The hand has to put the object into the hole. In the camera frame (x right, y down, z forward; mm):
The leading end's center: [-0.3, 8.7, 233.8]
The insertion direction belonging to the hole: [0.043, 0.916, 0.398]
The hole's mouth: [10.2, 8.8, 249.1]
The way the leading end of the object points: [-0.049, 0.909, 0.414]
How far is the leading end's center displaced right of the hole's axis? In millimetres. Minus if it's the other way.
-10.2
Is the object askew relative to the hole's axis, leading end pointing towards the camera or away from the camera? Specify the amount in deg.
away, 1 degree
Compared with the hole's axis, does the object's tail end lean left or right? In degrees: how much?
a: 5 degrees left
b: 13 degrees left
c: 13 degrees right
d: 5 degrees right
d
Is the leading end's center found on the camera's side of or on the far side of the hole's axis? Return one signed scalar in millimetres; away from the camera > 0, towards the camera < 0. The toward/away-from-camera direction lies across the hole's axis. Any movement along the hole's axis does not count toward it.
-14.0
